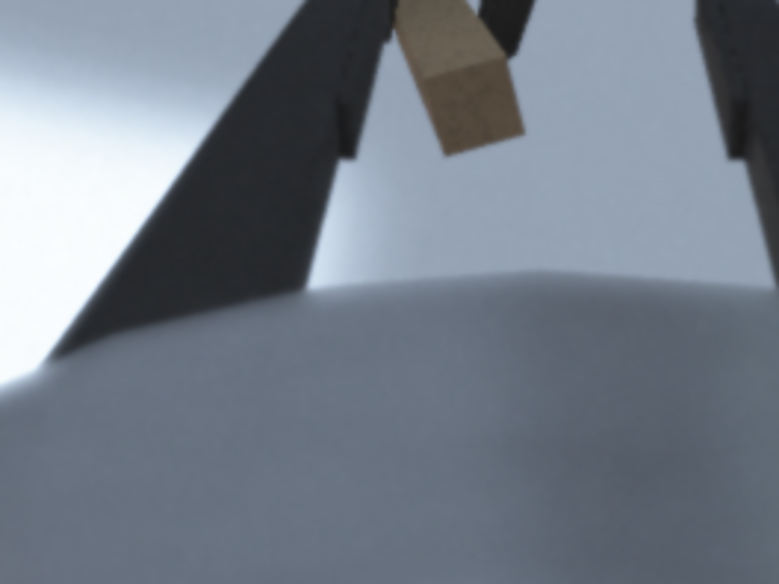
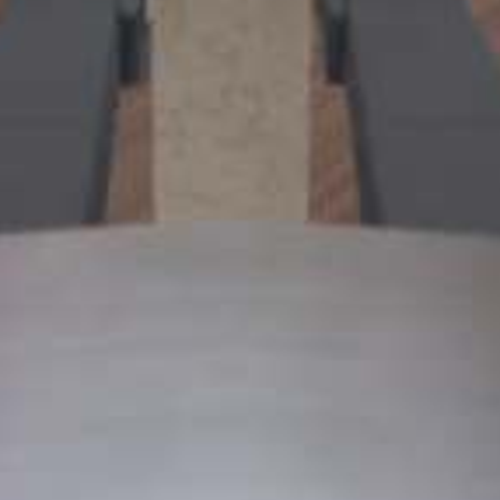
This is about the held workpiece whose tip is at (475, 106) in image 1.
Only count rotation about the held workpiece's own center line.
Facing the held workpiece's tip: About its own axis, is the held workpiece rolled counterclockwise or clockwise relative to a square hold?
counterclockwise

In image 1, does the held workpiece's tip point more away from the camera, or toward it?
toward
